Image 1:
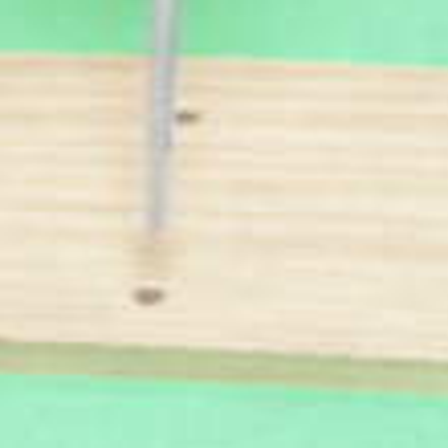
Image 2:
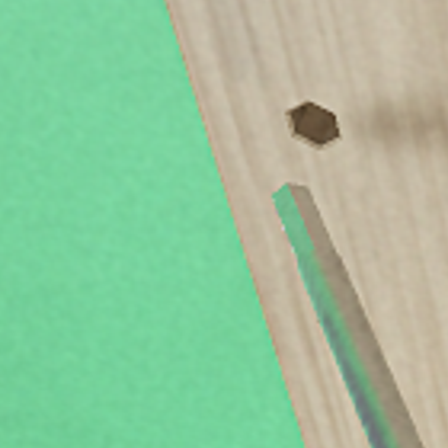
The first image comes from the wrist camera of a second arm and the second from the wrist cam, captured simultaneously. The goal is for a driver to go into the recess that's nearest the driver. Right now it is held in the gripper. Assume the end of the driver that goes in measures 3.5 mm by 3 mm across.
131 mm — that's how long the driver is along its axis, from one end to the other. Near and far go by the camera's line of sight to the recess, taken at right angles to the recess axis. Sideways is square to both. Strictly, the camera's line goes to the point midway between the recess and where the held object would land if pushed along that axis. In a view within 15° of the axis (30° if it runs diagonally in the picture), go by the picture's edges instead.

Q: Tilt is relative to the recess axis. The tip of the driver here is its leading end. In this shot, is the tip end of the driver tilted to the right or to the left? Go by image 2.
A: It's tilted to the left.
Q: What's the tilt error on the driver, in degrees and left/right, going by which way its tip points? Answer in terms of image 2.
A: 22° left
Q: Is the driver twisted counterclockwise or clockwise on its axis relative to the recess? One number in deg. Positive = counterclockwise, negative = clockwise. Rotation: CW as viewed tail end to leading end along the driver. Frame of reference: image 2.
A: 3
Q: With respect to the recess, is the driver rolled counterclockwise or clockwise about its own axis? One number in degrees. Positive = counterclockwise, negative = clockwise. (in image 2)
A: 3
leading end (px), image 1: x=155, y=233
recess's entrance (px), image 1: x=148, y=294
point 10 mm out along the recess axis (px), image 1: x=145, y=229
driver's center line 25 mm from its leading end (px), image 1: x=164, y=29
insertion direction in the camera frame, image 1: [-0.01, 0.71, 0.70]
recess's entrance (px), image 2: x=314, y=125
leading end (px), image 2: x=292, y=198
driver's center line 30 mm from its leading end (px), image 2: x=385, y=419
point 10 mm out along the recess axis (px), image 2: x=286, y=190
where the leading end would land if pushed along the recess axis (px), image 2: x=318, y=137
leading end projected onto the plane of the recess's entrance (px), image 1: x=158, y=294
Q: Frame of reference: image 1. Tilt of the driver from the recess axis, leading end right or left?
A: left
